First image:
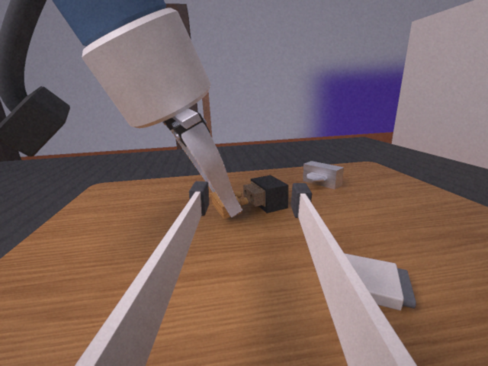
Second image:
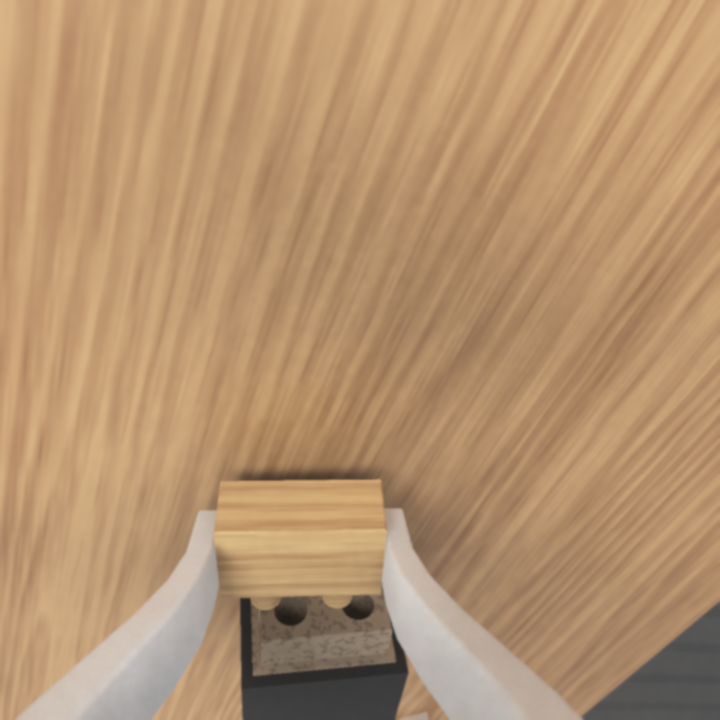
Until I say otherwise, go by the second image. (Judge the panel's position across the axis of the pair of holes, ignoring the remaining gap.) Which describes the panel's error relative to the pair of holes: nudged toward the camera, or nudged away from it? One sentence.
It's nudged toward the camera.
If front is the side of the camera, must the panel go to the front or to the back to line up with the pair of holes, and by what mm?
To the back, 3.0 mm.
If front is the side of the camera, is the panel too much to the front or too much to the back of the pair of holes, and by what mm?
Too much to the front, 3.0 mm.
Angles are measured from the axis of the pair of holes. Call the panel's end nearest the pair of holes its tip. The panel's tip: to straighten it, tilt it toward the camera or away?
Away, by 4.3°.
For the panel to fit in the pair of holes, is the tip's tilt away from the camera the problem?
No
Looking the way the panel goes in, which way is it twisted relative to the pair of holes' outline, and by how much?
Clockwise, 5.0°
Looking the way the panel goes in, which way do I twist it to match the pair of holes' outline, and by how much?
Counterclockwise, 5.0°
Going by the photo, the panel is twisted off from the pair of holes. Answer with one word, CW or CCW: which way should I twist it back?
CCW
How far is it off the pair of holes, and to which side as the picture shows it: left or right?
5.8 mm to the left
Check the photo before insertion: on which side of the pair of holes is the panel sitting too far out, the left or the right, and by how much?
The left, 5.8 mm
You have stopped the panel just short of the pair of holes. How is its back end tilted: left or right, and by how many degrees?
Left, 2.8°
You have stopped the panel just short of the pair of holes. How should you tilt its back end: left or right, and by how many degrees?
Right, 2.8°
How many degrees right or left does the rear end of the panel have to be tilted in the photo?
2.8° right.
